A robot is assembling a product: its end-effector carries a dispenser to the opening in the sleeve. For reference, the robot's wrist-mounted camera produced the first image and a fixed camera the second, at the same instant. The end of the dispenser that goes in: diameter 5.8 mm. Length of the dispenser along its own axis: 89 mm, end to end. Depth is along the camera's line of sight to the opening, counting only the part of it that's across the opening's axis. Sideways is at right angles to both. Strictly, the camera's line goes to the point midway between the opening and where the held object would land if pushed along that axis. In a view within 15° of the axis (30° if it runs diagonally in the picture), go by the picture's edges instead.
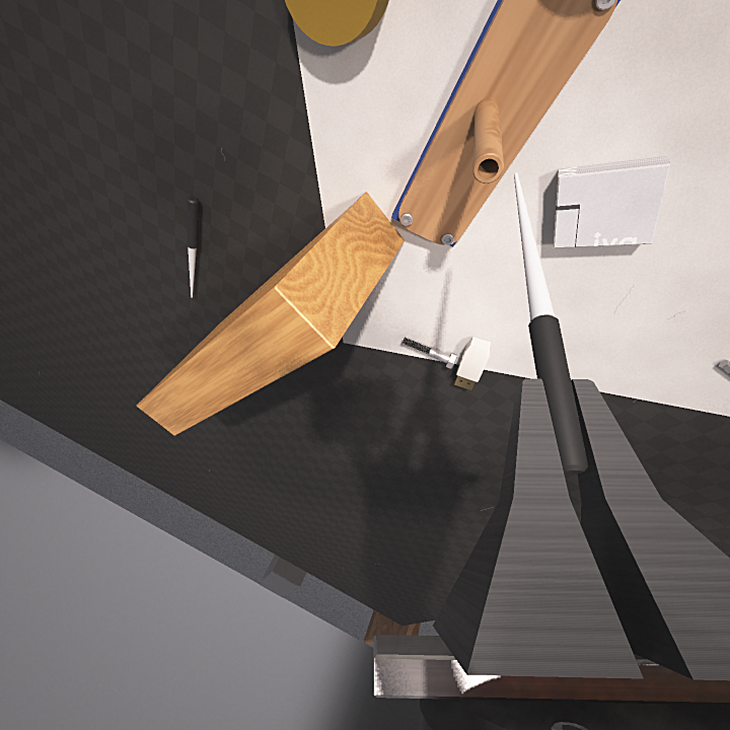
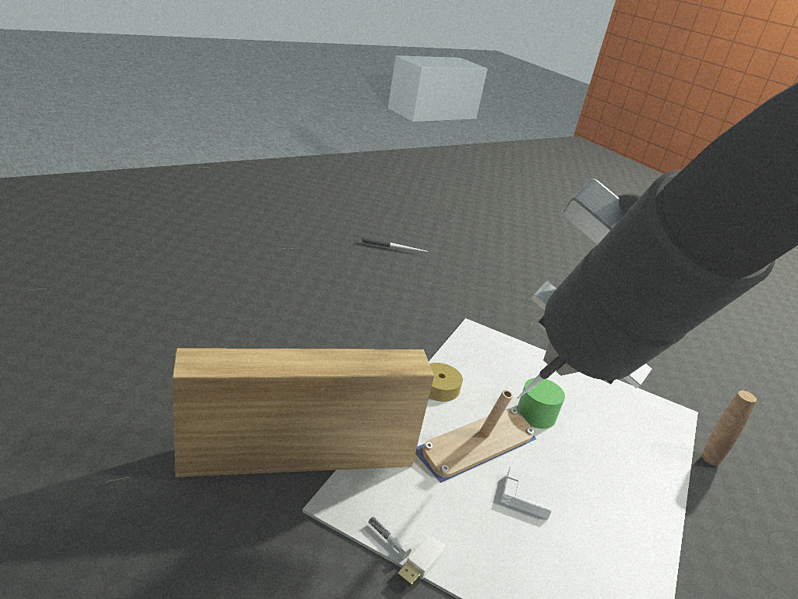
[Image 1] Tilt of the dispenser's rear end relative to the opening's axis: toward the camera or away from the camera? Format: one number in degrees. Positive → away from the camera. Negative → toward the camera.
+20

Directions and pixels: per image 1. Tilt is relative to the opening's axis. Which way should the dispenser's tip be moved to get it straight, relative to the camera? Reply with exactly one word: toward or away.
away

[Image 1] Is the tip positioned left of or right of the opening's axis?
Right

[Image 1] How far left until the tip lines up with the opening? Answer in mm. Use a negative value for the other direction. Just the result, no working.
+7.9

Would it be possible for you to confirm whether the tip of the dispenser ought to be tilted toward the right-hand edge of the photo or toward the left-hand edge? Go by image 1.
It ought to be tilted toward the right-hand edge.
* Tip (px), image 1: (515, 174)
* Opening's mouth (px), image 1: (488, 169)
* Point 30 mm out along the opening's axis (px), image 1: (489, 217)
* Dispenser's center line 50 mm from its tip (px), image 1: (541, 315)
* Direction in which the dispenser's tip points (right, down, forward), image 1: [0.01, -0.92, 0.39]
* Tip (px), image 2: (517, 398)
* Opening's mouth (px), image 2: (507, 394)
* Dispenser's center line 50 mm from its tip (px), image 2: (542, 375)
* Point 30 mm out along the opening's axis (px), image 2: (522, 369)
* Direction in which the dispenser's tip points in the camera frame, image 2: [-0.22, 0.47, 0.86]
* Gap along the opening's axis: 2.3 mm
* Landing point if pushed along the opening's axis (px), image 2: (516, 400)
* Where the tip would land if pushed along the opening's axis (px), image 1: (515, 171)
